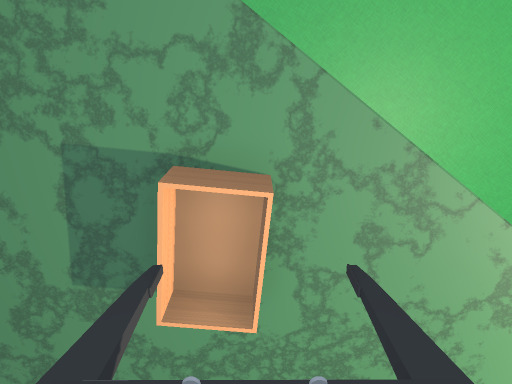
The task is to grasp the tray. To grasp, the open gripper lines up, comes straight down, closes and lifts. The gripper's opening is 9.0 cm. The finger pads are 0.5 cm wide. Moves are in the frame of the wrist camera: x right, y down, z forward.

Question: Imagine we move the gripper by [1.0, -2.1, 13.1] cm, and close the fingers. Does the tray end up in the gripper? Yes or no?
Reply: Yes

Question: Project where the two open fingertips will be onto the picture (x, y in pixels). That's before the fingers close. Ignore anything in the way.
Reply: [215, 211] and [317, 211]

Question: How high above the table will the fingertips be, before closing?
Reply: 3.0 cm
